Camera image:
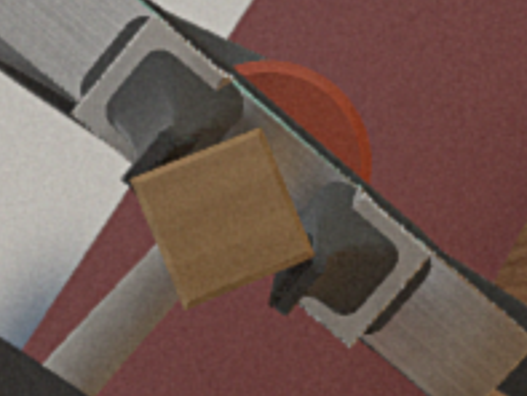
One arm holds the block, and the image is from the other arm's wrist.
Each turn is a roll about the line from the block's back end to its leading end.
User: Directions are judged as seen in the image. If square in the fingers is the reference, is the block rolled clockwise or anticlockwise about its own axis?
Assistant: clockwise
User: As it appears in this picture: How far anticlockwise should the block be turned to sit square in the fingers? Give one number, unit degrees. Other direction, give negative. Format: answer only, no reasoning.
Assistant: 27
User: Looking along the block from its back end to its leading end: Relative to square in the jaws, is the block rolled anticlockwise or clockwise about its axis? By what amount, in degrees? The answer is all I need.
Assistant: anticlockwise, 27 deg
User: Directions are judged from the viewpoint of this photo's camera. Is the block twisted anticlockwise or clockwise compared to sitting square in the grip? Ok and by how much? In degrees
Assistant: clockwise, 27 deg
